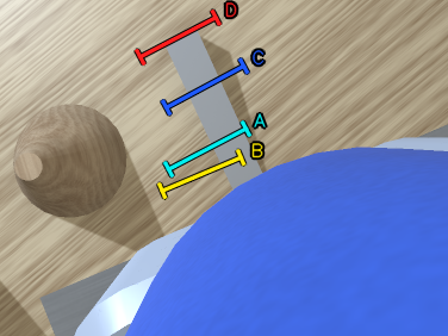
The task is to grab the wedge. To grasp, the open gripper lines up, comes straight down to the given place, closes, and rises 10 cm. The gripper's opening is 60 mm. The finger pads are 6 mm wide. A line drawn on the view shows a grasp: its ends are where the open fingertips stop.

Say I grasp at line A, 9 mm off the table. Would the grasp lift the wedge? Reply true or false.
false
